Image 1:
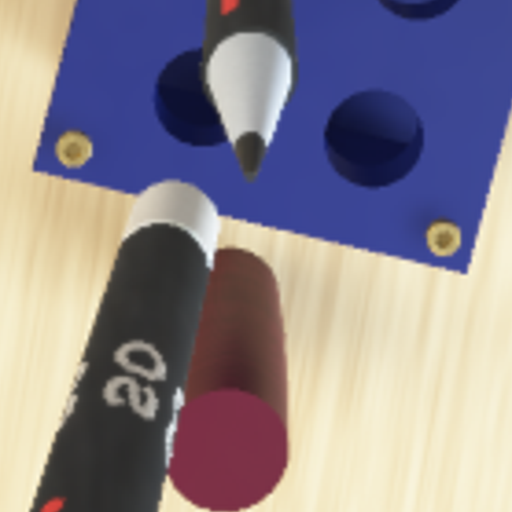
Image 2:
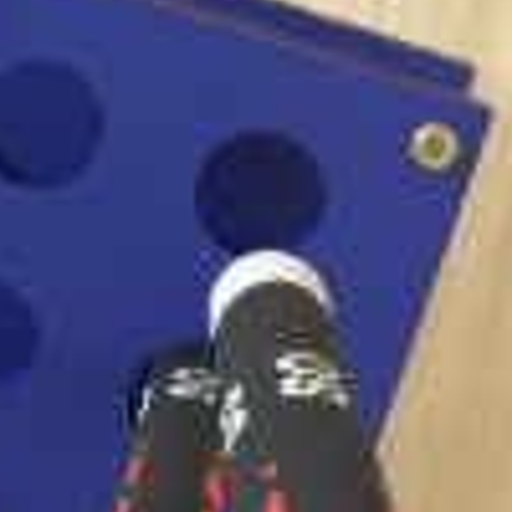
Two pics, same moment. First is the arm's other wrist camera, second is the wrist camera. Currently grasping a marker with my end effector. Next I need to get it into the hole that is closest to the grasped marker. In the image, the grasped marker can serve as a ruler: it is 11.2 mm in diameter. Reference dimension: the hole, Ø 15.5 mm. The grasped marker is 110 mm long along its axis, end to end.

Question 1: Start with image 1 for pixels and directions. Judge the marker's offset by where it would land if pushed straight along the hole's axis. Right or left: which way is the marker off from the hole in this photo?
It's off to the left.

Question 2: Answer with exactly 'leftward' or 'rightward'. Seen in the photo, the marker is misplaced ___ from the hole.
leftward

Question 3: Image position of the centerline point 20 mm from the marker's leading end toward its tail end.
[149, 314]

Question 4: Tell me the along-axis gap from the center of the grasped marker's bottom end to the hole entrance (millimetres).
39.9

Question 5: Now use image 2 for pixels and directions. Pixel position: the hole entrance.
[260, 195]

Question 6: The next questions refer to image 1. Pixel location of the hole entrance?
[204, 97]

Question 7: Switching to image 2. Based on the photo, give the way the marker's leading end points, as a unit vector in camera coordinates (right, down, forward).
[-0.08, -0.21, 0.97]

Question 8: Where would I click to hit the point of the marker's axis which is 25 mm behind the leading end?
[285, 386]

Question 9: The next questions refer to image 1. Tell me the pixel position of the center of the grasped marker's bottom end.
[175, 220]

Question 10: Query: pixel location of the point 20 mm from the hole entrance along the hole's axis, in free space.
[199, 158]

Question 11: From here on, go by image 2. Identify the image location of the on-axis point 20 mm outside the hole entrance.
[253, 238]

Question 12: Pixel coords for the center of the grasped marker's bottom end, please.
[268, 305]

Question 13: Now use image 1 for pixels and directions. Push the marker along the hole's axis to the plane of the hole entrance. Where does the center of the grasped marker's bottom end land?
[188, 88]

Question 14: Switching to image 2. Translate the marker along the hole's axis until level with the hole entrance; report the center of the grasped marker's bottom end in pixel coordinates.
[280, 209]

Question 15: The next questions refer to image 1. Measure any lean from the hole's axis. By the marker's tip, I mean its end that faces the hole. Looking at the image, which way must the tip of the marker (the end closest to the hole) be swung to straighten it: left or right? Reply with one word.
left

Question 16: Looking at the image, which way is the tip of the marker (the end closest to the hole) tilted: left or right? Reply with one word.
right

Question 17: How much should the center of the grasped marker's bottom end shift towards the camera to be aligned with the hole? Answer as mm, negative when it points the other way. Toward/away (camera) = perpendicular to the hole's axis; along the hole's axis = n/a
-1.3

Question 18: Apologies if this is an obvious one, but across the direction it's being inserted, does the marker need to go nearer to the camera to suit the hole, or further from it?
further

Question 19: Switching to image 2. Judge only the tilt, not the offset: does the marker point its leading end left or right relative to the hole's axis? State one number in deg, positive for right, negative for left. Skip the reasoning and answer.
-5.4

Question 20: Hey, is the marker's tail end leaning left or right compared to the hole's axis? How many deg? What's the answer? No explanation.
5.4° right
